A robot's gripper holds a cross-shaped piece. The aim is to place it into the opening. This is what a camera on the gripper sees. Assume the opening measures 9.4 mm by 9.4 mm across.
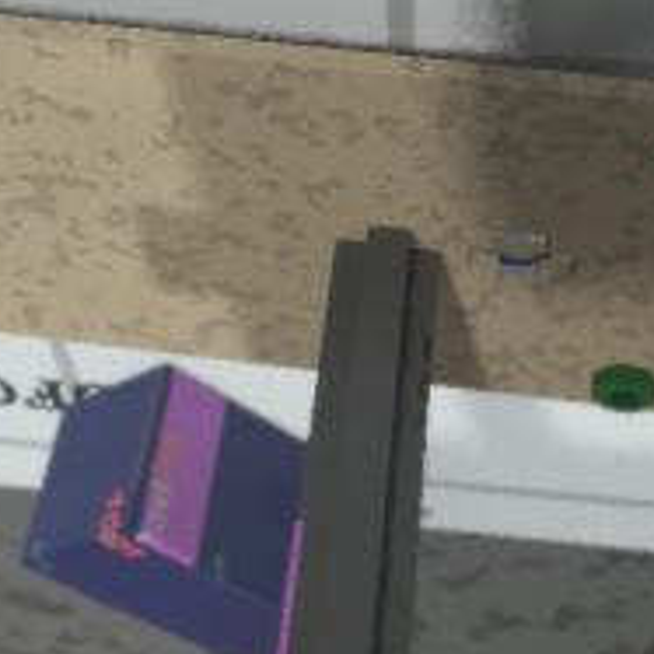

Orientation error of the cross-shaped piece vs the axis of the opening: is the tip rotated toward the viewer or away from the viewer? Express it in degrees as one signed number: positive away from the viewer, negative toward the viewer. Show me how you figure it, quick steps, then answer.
If it were straight, the cross-shaped piece would be seen about 57° from end-on
It's seen about 57° from end-on
Its back end leans 57 - 57 = 0°
Answer: 0
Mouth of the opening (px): (521, 263)
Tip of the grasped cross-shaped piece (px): (387, 252)
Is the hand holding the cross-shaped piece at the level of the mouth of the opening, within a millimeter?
Yes
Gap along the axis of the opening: 0.1 mm
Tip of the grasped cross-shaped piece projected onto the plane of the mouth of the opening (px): (387, 251)
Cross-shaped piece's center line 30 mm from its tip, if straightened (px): (349, 606)
